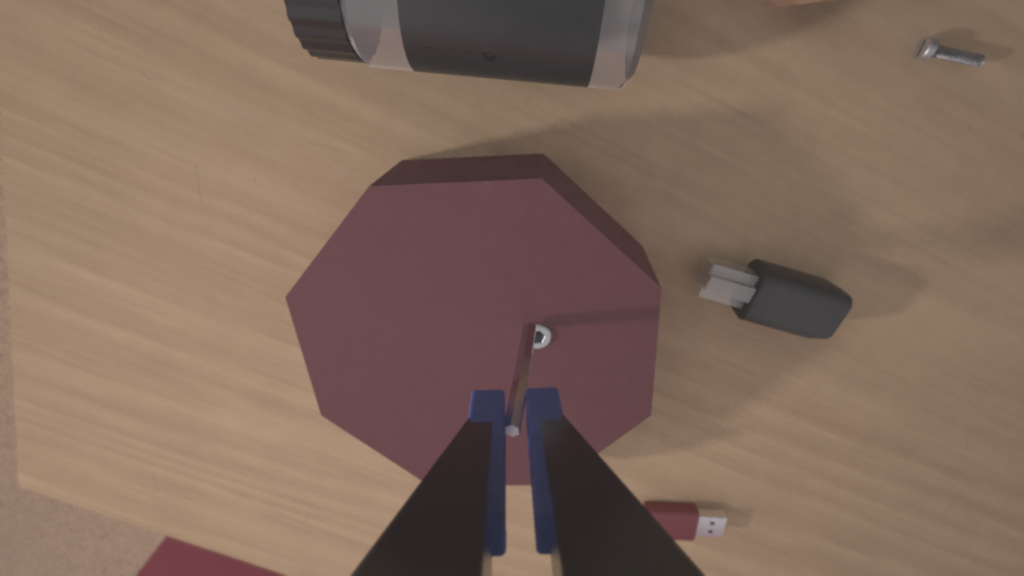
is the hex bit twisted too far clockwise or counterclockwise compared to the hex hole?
counterclockwise
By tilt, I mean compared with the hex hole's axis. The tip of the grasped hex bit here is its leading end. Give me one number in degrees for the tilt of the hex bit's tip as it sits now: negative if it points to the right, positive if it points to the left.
-3.4°
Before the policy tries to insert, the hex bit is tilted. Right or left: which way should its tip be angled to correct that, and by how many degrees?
Left, 3.4 degrees
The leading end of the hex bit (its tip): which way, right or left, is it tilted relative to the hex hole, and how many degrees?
Right, 3.4°
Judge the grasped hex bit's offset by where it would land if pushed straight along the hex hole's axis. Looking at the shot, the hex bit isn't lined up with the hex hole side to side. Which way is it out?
Left
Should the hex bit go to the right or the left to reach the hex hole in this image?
The right
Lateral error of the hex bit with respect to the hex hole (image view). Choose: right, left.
Left
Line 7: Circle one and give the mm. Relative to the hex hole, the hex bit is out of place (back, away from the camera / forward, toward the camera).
Forward, toward the camera, 4.0 mm
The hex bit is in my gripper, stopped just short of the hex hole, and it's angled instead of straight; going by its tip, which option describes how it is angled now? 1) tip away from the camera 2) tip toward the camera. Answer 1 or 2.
2
